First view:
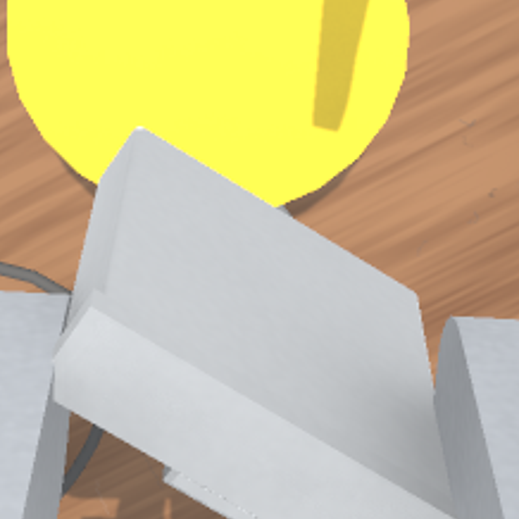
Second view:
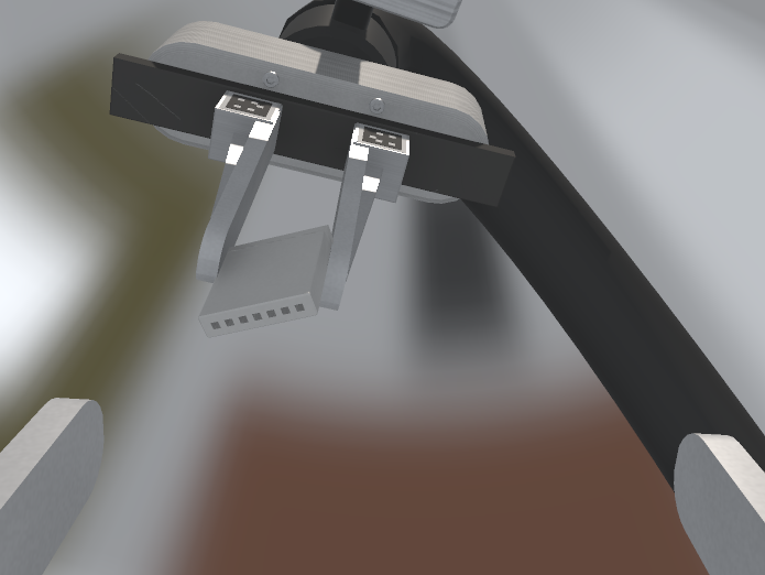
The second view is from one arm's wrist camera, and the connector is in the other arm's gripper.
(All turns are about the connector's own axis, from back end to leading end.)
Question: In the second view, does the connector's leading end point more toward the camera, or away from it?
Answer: toward

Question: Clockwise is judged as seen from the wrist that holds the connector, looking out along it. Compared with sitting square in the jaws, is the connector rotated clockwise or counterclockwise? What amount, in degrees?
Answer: 30° clockwise

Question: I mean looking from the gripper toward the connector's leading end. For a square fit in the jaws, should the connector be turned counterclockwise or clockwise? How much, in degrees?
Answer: 30° counterclockwise
